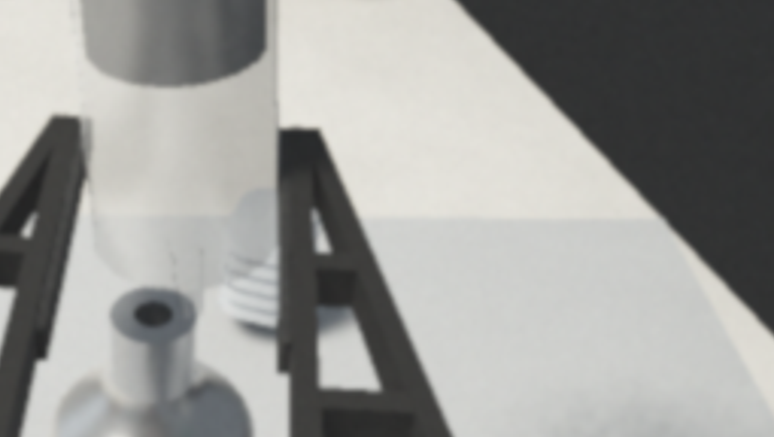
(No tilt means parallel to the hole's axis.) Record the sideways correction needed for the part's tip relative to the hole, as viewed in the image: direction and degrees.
Left, 3.9°
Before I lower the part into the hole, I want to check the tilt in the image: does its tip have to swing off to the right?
No
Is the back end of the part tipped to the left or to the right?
left
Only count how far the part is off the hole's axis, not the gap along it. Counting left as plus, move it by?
5 mm
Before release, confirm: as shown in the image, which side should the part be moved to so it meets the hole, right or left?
Left
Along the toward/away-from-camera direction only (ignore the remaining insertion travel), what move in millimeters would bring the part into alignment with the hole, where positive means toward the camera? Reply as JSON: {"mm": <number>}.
{"mm": -2}
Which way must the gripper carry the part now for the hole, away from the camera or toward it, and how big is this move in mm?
Away from the camera, 2 mm.
